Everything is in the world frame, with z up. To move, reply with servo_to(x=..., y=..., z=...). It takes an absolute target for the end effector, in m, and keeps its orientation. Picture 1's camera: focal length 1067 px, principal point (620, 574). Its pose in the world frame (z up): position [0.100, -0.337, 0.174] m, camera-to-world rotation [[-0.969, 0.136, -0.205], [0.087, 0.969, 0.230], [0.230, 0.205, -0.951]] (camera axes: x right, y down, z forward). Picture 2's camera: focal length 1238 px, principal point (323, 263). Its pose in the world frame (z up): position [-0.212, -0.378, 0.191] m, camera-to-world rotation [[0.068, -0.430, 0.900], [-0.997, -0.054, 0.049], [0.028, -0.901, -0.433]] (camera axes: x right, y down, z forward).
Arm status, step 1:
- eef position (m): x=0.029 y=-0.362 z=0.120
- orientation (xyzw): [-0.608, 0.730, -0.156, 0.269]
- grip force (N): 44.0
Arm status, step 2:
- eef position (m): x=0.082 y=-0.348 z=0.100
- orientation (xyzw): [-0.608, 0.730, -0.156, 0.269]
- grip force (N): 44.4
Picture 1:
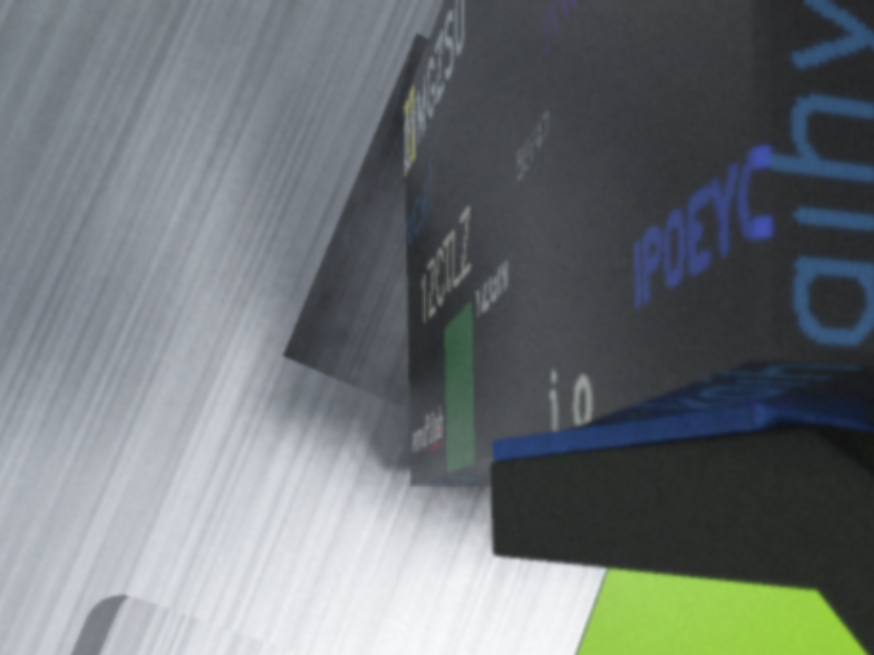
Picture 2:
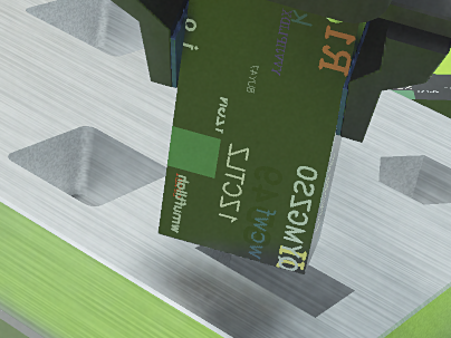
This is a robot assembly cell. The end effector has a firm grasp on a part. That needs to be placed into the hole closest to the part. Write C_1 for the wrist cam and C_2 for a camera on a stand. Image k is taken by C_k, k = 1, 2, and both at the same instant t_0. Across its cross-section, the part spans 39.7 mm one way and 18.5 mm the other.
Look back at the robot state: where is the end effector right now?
x=0.082 y=-0.348 z=0.100

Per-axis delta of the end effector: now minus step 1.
x=0.053 y=0.014 z=-0.020

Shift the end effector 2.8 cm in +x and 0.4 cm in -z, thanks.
servo_to(x=0.110, y=-0.348, z=0.096)

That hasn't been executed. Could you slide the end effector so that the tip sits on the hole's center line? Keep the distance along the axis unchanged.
servo_to(x=0.086, y=-0.359, z=0.098)
